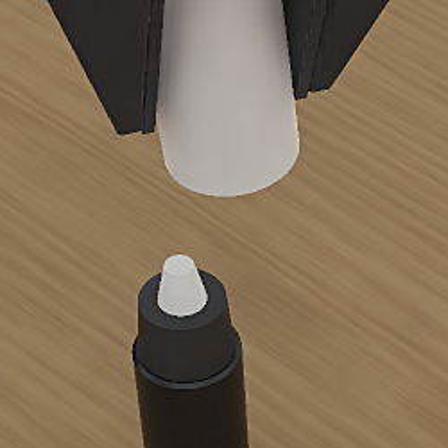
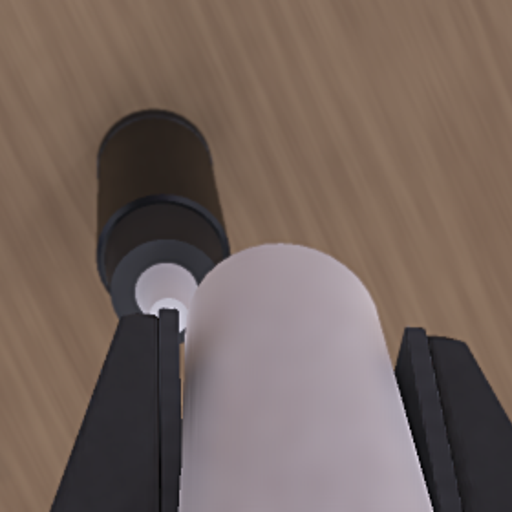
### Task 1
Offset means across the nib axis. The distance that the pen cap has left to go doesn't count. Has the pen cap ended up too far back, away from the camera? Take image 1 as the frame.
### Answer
Yes
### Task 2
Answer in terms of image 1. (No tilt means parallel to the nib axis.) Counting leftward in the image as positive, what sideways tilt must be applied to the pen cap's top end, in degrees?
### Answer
-3.9°
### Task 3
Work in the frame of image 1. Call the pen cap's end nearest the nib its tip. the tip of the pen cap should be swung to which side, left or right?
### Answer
left
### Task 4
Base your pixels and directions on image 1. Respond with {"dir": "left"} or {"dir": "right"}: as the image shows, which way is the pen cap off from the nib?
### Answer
{"dir": "right"}
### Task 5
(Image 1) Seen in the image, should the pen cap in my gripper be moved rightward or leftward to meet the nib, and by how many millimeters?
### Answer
Leftward, 9.1 mm
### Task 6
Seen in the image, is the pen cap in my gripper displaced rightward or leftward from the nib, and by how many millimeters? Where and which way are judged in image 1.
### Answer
Rightward, 9.1 mm
